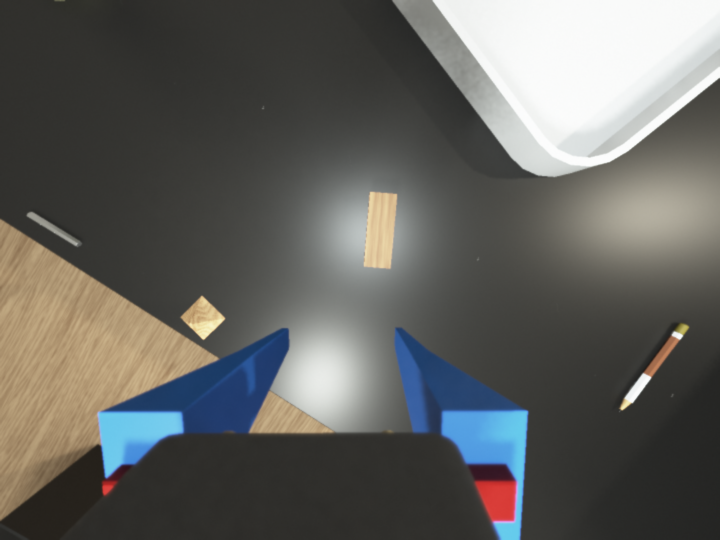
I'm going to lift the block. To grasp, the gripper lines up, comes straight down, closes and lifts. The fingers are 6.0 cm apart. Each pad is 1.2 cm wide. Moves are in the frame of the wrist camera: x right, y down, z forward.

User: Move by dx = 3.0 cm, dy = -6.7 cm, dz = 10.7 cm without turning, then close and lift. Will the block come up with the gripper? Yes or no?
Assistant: No

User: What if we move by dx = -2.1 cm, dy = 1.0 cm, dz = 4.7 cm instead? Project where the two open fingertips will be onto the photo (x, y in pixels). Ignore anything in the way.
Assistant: (275, 336) and (357, 336)
